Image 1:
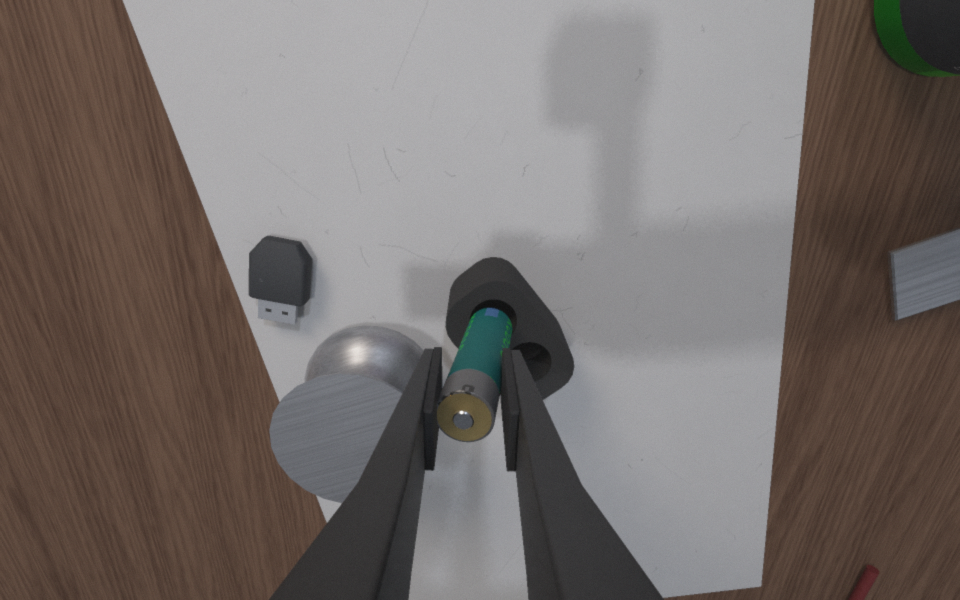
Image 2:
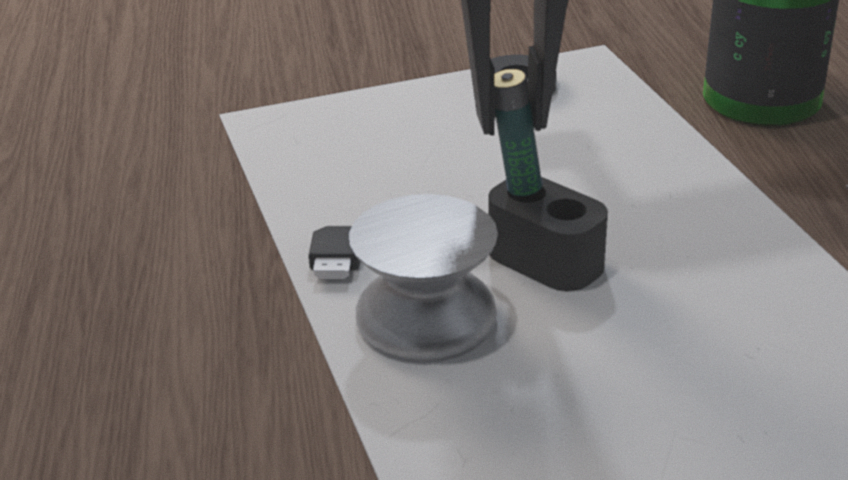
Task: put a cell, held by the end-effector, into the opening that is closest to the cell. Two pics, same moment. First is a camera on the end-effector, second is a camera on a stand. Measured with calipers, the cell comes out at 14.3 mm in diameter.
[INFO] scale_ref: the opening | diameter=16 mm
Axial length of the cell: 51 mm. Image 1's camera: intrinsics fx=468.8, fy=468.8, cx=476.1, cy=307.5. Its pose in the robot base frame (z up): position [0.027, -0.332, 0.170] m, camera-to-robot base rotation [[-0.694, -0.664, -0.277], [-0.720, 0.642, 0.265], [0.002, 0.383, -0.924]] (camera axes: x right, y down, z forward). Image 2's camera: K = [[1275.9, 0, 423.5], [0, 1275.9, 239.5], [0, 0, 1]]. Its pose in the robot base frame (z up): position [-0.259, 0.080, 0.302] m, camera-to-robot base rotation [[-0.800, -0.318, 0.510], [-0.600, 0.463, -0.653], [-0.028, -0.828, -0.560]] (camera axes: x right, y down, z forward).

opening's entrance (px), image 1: (493, 321)
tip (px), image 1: (490, 327)
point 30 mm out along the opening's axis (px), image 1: (497, 366)
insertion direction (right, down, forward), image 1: [0.00, -0.38, 0.92]
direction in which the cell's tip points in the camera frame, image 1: [0.15, -0.38, 0.91]
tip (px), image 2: (525, 186)
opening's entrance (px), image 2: (526, 192)
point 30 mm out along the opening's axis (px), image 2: (528, 127)
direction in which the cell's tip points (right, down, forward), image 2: [0.18, 0.80, 0.57]
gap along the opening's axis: 3.2 mm
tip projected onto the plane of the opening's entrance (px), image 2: (524, 193)
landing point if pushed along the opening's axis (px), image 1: (490, 323)

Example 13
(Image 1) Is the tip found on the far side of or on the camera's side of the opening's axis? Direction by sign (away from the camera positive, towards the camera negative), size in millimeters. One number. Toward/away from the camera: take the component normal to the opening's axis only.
0.7

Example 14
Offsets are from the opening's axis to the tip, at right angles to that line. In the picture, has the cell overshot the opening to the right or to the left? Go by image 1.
It has overshot to the left.

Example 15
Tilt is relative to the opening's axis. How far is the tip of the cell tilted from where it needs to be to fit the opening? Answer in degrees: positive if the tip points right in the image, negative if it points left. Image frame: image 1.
+9°

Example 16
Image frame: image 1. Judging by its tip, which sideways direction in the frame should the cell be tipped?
Left

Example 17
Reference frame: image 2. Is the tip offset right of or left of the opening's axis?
left

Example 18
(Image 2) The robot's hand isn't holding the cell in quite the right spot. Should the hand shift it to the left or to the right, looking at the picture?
It should shift it to the right.
